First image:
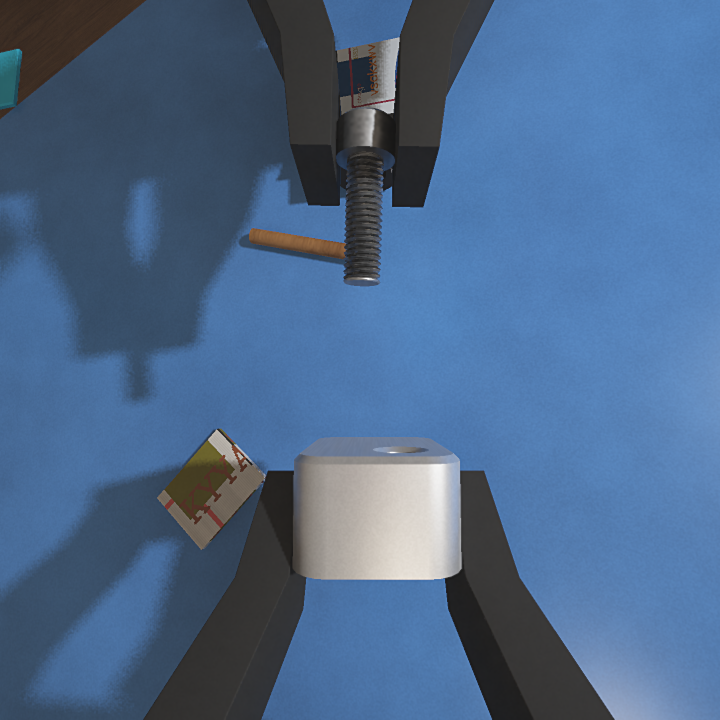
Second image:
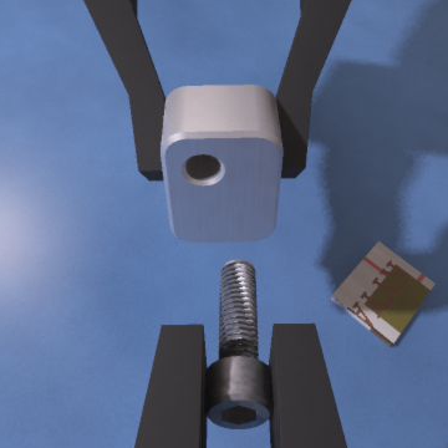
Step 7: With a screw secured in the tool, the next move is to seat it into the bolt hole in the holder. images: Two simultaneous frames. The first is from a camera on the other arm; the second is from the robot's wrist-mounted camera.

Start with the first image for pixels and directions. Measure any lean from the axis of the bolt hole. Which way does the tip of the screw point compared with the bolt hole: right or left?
Left
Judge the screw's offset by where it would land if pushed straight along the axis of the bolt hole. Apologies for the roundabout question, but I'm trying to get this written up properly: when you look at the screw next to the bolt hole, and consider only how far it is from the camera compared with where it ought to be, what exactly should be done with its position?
Move it farther from the camera
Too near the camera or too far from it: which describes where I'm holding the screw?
Too near the camera.
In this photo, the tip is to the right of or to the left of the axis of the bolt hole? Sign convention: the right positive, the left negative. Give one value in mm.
-6
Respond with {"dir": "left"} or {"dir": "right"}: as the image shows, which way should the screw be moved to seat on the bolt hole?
{"dir": "right"}
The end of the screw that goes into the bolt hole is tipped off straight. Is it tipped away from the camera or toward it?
away
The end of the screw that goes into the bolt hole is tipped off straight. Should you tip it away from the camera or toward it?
toward
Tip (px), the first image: [361, 283]
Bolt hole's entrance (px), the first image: [400, 449]
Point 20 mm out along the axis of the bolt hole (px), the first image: [400, 323]
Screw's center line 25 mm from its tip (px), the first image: [366, 122]
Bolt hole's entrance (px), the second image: [203, 170]
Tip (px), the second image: [238, 270]
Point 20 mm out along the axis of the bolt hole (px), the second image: [202, 248]
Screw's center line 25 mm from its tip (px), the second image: [238, 414]
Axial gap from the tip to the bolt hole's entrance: 26 mm
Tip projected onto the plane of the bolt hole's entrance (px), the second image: [233, 163]
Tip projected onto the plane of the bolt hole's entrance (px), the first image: [361, 450]
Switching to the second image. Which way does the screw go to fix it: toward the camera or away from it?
Away from the camera, 2 mm.
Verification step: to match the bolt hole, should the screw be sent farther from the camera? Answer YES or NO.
YES
